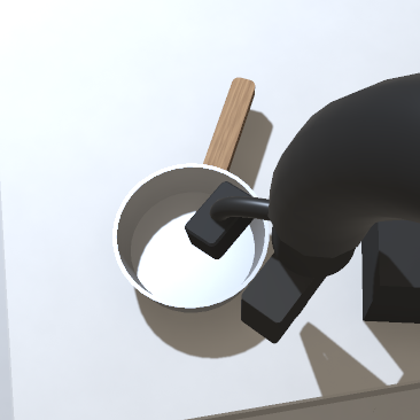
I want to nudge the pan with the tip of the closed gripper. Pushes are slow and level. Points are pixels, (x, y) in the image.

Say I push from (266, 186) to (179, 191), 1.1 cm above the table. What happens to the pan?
It slides, and turns counterclockwise by about 35° (seen from above).
